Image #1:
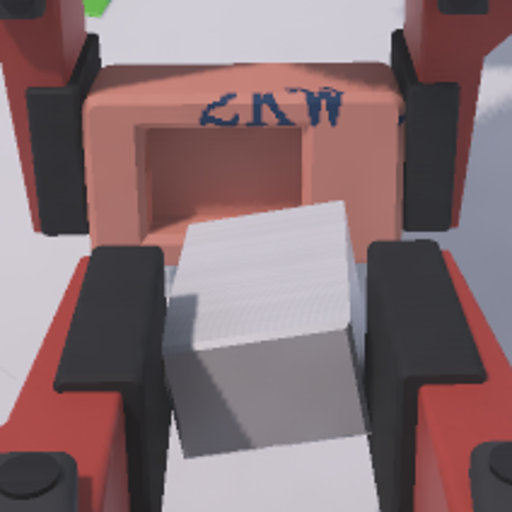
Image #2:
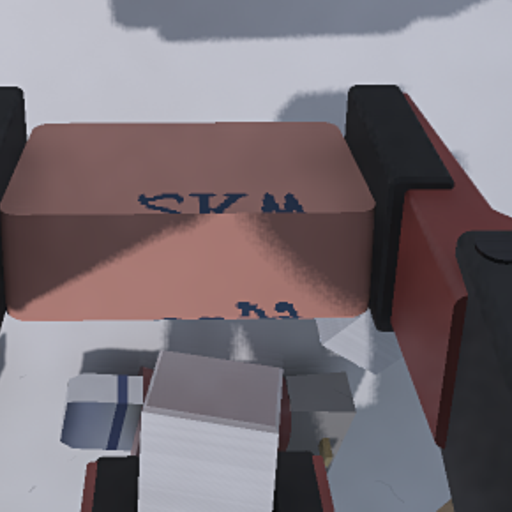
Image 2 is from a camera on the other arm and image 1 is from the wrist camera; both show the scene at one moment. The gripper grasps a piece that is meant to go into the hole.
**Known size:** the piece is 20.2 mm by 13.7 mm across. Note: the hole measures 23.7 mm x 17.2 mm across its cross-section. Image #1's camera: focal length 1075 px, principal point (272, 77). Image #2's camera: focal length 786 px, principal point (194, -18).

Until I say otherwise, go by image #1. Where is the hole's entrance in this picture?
(224, 184)
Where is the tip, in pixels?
(275, 257)
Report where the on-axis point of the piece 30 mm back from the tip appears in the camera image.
(265, 389)
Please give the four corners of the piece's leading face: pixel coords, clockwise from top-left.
(194, 225), (339, 203), (355, 289), (214, 310)
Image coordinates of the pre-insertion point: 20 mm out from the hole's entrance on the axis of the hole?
(219, 245)
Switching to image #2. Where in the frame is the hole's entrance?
(166, 263)
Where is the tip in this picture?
(215, 386)
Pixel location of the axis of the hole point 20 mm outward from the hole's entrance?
(167, 380)
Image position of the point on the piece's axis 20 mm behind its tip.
(208, 494)
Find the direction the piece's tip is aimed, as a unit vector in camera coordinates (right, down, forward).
[0.05, -0.97, -0.22]
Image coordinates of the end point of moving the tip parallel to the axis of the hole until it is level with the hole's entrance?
(216, 259)
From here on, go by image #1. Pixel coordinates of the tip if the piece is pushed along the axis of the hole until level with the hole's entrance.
(274, 189)
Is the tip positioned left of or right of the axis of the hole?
Right
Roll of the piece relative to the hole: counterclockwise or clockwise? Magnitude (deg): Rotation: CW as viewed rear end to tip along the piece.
Counterclockwise, 10°
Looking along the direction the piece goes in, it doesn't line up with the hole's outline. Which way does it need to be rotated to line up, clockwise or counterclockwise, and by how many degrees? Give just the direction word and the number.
clockwise 10
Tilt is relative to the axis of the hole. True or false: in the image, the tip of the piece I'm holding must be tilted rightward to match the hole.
False
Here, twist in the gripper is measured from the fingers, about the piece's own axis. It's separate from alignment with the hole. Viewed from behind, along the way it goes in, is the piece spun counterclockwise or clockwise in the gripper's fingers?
counterclockwise
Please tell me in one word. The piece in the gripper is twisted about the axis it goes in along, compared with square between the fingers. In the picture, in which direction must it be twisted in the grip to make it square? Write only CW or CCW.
CW
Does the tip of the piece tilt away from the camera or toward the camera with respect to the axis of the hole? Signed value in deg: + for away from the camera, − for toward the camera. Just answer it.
1
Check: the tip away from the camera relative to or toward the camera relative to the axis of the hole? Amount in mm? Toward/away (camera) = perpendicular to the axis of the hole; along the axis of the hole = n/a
Away, 0.5 mm
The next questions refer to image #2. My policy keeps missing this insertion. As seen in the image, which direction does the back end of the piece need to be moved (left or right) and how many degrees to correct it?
Right, 3 degrees
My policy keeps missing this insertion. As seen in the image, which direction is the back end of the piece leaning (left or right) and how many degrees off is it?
Left, 3 degrees
